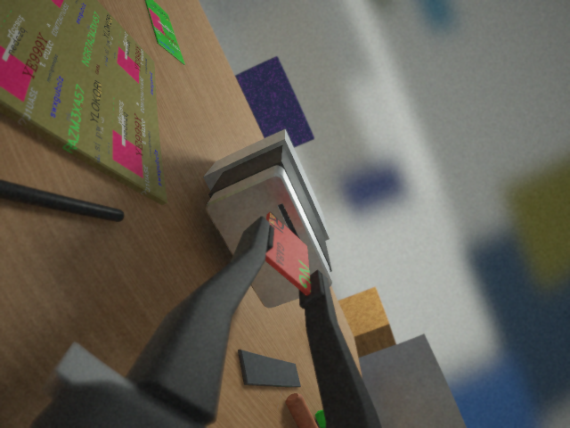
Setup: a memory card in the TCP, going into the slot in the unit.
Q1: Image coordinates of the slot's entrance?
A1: (290, 226)
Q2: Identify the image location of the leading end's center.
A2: (287, 230)
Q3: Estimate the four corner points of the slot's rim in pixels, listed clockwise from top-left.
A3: (277, 205), (282, 203), (302, 246), (298, 247)
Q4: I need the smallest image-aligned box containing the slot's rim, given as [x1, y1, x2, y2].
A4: [277, 203, 302, 247]
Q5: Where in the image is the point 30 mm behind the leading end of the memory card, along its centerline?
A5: (287, 273)
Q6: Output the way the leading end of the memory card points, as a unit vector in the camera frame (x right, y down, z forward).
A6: [0.01, -0.50, 0.87]
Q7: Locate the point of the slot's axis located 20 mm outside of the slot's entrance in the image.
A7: (291, 247)
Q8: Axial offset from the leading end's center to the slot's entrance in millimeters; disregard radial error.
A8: 11.0 mm
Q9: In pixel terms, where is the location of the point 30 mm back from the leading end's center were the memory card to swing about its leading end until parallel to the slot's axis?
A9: (287, 268)
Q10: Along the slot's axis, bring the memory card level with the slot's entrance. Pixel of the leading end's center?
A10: (287, 220)
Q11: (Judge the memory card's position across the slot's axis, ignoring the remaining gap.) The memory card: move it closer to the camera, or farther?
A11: Farther
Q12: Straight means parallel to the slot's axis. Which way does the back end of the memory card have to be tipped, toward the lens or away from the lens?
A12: Toward the lens
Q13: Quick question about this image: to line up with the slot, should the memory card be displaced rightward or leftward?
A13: It should be displaced rightward.
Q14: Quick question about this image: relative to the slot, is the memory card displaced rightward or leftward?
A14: It's displaced leftward.
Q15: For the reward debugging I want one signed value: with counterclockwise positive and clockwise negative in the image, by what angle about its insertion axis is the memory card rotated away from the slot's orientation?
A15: 18°
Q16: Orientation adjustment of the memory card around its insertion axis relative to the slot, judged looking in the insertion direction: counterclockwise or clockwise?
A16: clockwise
